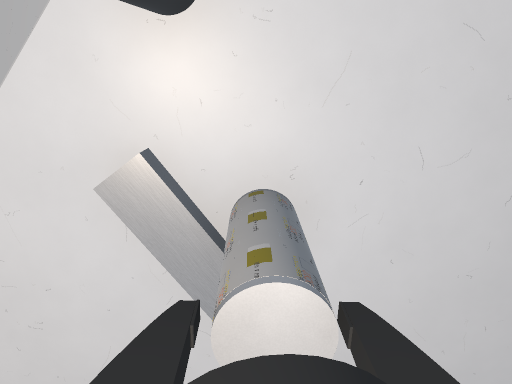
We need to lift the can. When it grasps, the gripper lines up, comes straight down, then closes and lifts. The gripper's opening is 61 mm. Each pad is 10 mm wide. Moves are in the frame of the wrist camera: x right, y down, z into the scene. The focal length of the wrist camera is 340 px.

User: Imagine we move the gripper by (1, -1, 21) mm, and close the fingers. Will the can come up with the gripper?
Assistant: Yes.

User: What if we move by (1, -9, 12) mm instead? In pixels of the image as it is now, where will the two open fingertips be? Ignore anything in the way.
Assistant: (206, 281) and (333, 283)
